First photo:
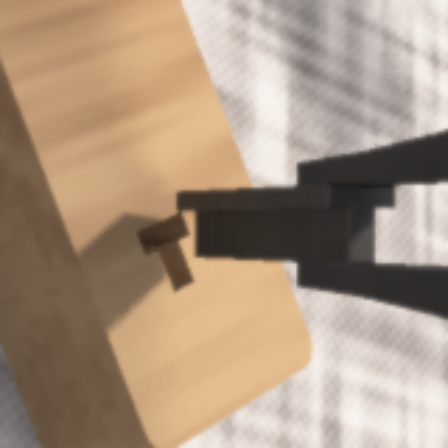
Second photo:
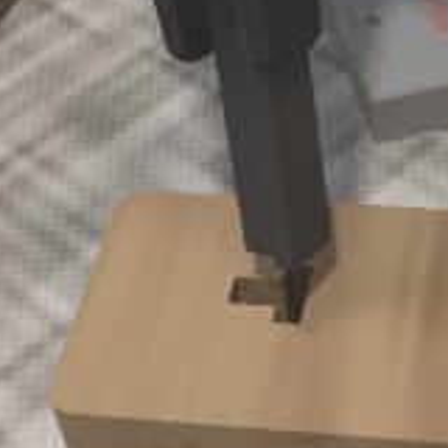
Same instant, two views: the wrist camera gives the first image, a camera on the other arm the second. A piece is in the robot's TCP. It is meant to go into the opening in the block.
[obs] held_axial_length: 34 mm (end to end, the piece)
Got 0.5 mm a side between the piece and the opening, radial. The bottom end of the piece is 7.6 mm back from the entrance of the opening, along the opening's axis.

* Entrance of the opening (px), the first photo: (172, 254)
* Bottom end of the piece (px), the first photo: (205, 224)
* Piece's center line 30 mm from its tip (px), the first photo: (342, 224)
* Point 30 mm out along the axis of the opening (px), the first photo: (352, 205)
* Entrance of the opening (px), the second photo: (269, 292)
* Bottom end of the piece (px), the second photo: (283, 251)
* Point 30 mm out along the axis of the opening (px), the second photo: (238, 111)
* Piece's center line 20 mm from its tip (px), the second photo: (260, 94)
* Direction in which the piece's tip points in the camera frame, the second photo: [0.08, 0.89, 0.44]
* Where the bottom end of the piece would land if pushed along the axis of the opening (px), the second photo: (290, 293)
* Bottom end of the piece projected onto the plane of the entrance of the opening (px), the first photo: (164, 236)

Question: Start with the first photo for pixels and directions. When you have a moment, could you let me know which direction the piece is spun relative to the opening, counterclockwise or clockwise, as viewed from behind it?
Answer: Clockwise

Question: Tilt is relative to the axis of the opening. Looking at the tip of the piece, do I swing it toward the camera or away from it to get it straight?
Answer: Toward

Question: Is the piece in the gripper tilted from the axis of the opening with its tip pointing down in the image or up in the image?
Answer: Up

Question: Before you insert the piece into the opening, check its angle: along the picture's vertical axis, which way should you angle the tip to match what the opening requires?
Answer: Down
